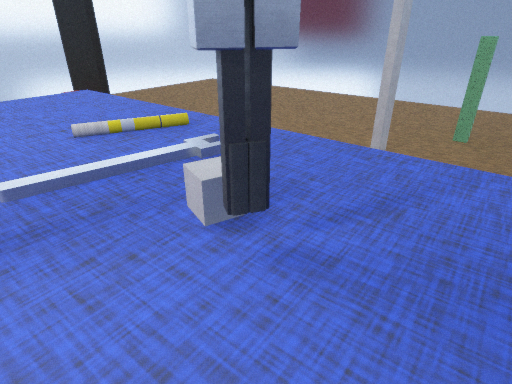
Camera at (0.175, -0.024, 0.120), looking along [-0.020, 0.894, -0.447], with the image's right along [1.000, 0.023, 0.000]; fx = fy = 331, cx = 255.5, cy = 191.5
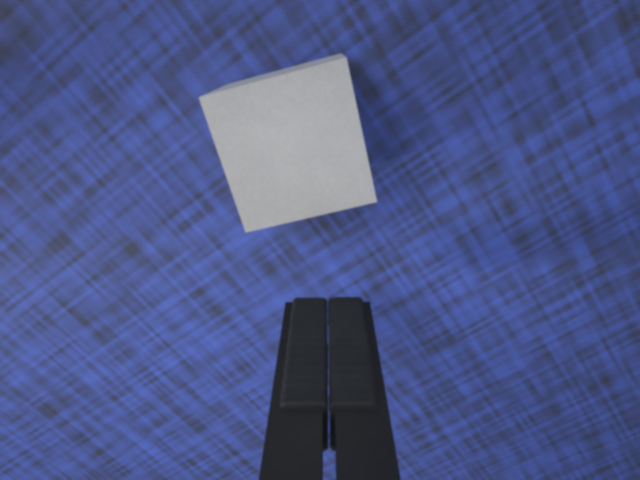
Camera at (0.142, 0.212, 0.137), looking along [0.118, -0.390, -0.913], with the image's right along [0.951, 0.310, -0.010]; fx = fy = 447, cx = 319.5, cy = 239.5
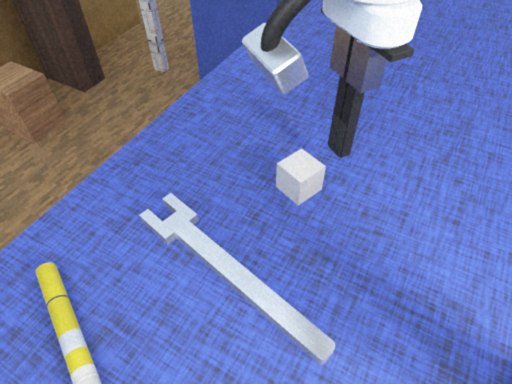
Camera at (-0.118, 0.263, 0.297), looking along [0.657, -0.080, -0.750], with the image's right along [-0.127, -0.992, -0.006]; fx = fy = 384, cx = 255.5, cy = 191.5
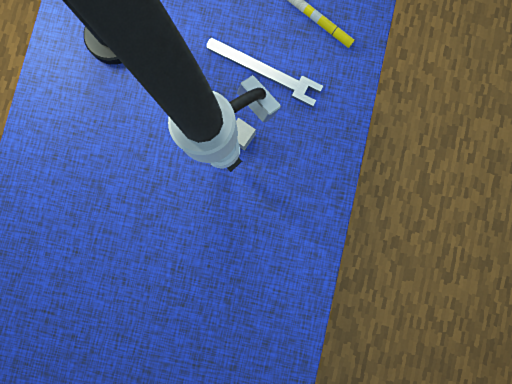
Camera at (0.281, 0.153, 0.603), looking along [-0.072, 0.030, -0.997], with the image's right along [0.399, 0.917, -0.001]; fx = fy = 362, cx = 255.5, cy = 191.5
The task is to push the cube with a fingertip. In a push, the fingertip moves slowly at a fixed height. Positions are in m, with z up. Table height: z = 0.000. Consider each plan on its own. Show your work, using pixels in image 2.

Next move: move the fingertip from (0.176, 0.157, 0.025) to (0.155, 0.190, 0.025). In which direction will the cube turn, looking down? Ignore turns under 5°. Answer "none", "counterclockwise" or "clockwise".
Center of mass: (296, 137)
Path: (378, 281) to (347, 147)
Looking along the push, its line passes 0.013 m right of the center of mass.
Pushing on the right turns it counterclockwise.
Answer: counterclockwise

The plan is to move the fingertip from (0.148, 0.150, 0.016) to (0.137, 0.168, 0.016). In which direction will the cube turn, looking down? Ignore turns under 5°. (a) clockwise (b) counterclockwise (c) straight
Center of mass: (296, 137)
Path: (279, 260) to (258, 195)
Looking along the push, its line passes 0.015 m left of the center of mass.
Pushing on the left turns it clockwise.
Answer: a

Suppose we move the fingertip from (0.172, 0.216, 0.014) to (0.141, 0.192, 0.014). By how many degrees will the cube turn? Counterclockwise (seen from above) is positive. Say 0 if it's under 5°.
Center of mass: (296, 137)
Path: (440, 63) to (296, 117)
Looking along the push, its line passes 0.005 m right of the center of mass.
Pushing on the right turns it counterclockwise.
Answer: 26

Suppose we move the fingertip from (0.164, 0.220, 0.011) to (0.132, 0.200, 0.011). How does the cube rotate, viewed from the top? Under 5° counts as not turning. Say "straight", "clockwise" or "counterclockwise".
Center of mass: (296, 137)
Path: (415, 36) to (276, 74)
Looking along the push, its line passes 0.016 m right of the center of mass.
Pushing on the right turns it counterclockwise.
Answer: counterclockwise
